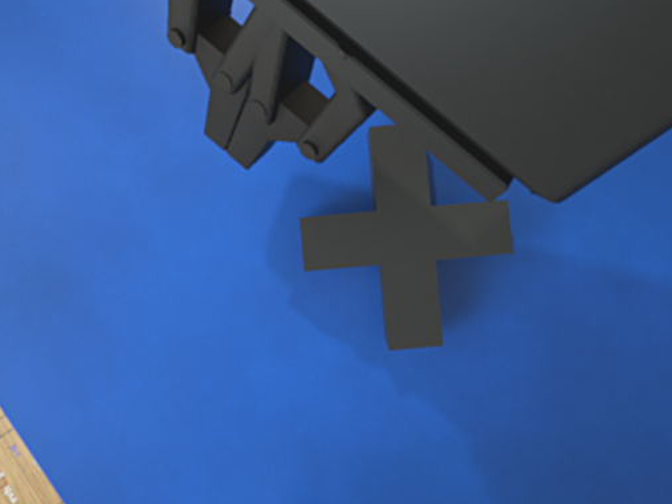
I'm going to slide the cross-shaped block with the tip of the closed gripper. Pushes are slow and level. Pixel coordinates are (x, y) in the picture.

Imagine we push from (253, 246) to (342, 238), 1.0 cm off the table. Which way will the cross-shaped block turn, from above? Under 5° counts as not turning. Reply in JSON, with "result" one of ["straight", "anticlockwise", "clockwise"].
{"result": "straight"}
